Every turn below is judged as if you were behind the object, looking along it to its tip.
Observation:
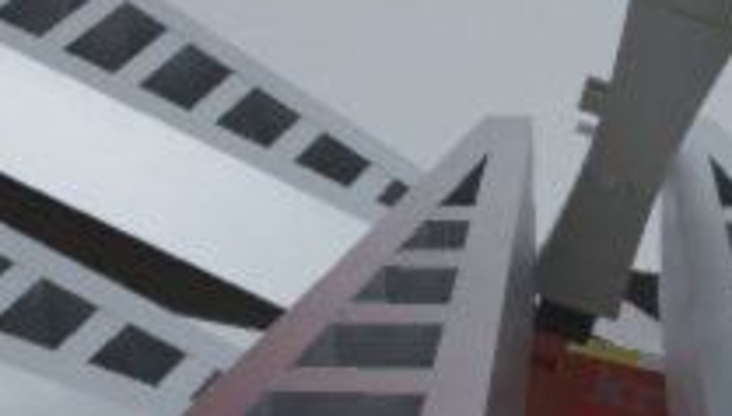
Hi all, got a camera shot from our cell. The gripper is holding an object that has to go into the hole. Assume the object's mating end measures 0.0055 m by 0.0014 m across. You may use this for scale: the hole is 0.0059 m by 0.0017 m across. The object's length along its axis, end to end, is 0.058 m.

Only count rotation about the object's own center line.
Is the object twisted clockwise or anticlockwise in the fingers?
Clockwise
